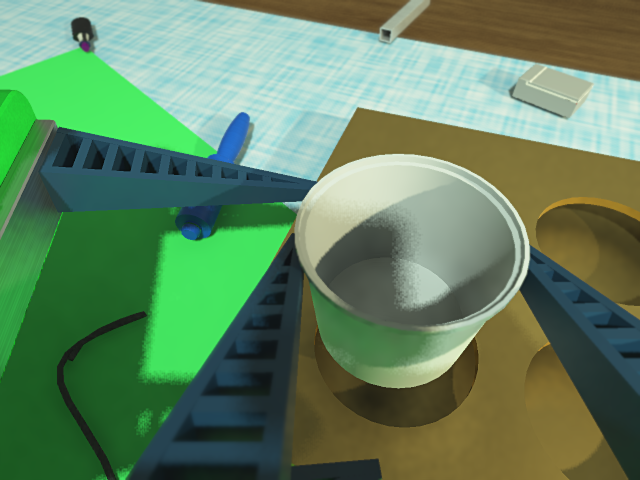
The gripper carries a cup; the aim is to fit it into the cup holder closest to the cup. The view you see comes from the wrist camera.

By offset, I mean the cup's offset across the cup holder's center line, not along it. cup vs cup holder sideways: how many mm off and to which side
3.4 mm, left
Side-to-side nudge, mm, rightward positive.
3.4 mm
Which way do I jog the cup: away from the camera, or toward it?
toward
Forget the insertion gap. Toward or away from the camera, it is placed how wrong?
Too far away from the camera
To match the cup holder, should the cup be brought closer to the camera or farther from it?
Closer
